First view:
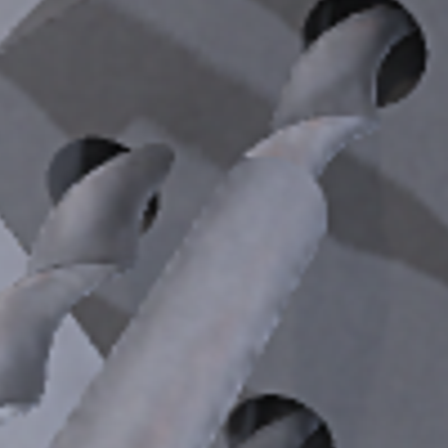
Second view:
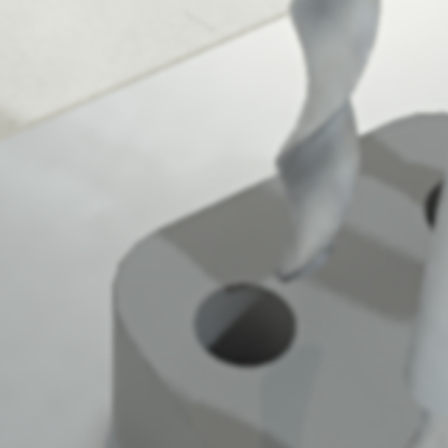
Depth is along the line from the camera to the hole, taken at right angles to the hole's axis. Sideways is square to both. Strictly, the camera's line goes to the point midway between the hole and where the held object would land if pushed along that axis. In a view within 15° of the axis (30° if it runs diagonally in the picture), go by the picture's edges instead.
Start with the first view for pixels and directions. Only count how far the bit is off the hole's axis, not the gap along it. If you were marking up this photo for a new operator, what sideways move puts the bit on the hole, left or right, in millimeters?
Left, 2 mm
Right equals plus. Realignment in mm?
-2 mm
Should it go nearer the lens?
No
